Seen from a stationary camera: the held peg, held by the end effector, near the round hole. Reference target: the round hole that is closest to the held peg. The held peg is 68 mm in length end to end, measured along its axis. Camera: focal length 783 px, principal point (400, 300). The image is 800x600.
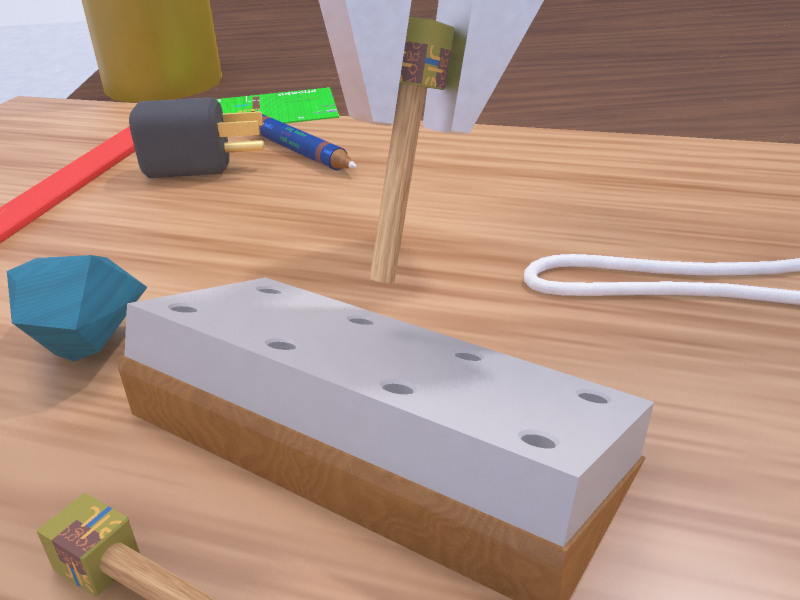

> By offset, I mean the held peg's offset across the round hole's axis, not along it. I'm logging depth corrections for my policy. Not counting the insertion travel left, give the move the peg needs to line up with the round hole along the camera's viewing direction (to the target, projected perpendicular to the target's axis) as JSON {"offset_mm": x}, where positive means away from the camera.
{"offset_mm": 8.7}
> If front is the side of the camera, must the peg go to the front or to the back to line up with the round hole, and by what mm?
To the back, 8.7 mm.
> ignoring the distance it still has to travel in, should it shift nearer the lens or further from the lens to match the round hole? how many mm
further from the lens, 8.7 mm
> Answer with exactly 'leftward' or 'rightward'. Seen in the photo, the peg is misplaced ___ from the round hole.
rightward
